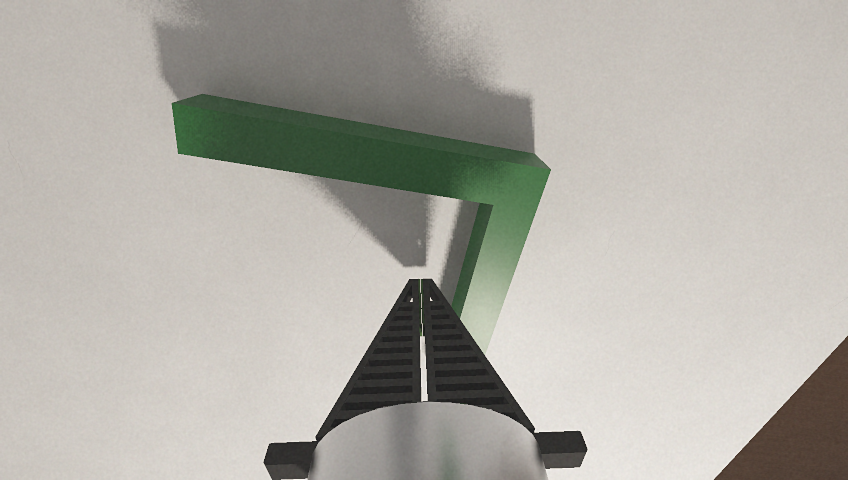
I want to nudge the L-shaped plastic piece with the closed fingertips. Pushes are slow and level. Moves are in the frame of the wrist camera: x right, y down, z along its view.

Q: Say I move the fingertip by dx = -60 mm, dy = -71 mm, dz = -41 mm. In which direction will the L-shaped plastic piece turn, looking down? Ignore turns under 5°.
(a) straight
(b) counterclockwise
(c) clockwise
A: c

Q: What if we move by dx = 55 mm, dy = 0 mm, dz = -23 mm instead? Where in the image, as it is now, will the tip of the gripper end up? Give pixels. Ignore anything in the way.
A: (563, 291)

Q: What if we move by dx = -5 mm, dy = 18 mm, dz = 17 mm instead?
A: (411, 316)
